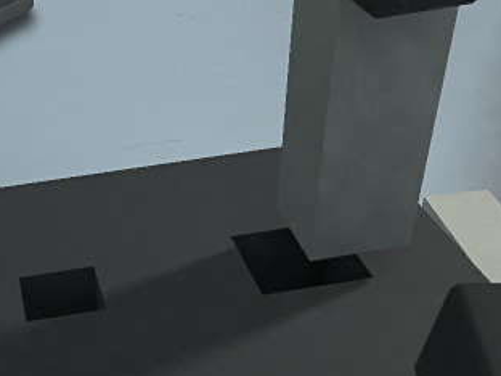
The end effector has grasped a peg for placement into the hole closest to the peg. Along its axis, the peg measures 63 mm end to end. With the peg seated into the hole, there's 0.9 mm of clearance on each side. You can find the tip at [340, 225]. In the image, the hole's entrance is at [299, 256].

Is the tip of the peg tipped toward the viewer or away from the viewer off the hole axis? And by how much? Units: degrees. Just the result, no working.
2° away
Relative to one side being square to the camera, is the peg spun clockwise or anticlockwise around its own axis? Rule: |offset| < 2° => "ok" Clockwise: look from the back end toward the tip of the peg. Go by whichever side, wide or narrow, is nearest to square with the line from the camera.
anticlockwise
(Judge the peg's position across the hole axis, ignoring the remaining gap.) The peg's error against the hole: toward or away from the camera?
Away
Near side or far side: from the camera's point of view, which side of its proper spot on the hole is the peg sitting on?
Far side
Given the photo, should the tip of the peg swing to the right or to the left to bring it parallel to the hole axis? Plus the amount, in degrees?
1° right
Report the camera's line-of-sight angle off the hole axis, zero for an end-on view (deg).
57
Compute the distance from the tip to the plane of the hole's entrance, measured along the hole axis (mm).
3.9
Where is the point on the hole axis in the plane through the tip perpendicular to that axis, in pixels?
[301, 231]
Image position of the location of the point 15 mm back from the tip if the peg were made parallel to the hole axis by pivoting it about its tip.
[353, 121]
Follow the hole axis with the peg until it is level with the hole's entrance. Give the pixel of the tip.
[337, 249]
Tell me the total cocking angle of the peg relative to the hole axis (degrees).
2
